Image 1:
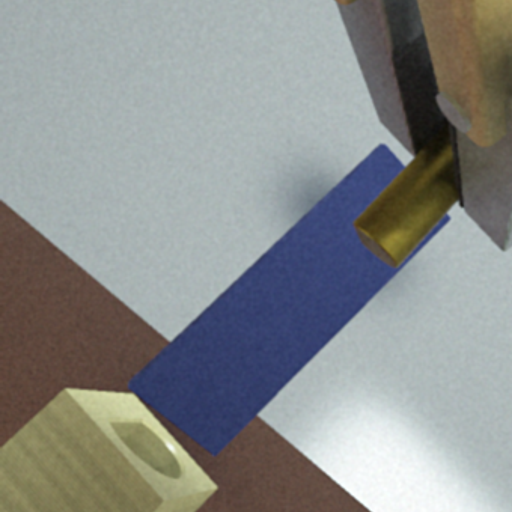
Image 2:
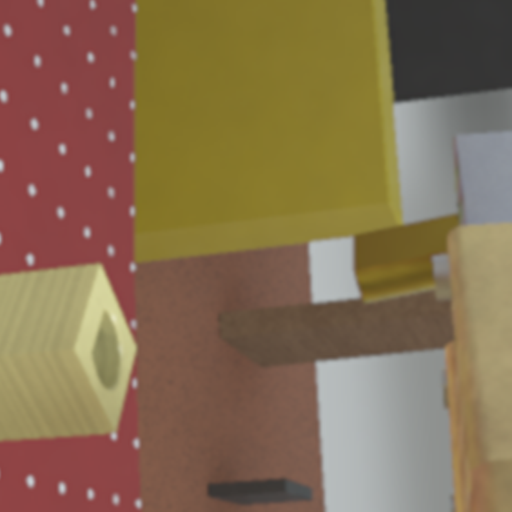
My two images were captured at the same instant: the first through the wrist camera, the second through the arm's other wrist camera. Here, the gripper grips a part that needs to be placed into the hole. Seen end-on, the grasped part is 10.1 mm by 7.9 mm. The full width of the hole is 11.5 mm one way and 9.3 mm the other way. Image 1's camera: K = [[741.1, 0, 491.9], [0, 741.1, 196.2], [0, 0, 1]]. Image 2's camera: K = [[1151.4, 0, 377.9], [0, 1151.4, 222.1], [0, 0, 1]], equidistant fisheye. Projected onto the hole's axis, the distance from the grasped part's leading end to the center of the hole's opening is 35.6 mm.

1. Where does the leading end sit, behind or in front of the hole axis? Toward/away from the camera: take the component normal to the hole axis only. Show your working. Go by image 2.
Image 2: leading end at [357, 268], hole at [107, 348]
Image 1: leading end at [370, 245], hole at [147, 441]
Let g be the gap along the axis, d the offset away from image 2's camera, and s the offset downward in image 2
s ≈ -7.4 mm
In image 2 it looks 35.7 mm out along the axis: 0.93 g + 0.36 d + 0.01 s = 35.7
In image 1 it looks 2.2 mm across the axis (down is positive): 0.85 d + 0.52 s = 2.2
Solving: g = 35.7 mm, d = 7.1 mm
So: behind

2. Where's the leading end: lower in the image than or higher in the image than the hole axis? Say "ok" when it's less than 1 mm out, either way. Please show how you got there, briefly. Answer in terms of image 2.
Leading end at [357, 268], hole at [107, 348]
Gap along the axis ≈ 35.6 mm
Pushed straight in, it lands at [119, 294]
Its miss has a component of 51.7 px toward the top of the picture
Scale that way ≈ 6.96 px/mm
Offset = 51.7 / 6.96 = 7.4 mm
So: higher

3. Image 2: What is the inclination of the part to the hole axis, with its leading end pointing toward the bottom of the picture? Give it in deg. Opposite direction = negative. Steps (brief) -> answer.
Leading end at [357, 268]
10 mm back along its center line: [427, 253]
If it were straight, that would be at [428, 260]
The difference has a component of 6.6 px toward the top of the picture
At about 7.18 px/mm, that's 6.6 / 7.18 = 0.9 mm
Its rear end leans asin(0.9 / 10) = 5° that way, so its leading end points toward the bottom of the picture
So: 5
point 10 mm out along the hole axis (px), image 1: [211, 378]
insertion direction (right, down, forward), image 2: [-0.98, 0.12, 0.13]
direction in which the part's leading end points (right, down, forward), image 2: [-0.97, 0.21, 0.12]
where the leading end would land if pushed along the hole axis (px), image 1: [177, 436]
